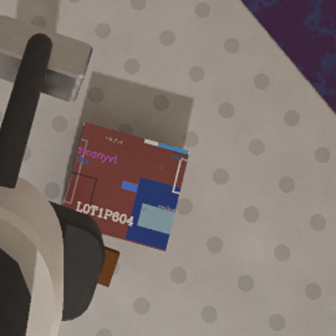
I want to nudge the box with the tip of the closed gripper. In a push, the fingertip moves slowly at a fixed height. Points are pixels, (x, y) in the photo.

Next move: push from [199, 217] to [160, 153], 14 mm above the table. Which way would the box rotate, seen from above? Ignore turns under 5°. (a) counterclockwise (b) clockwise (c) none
a
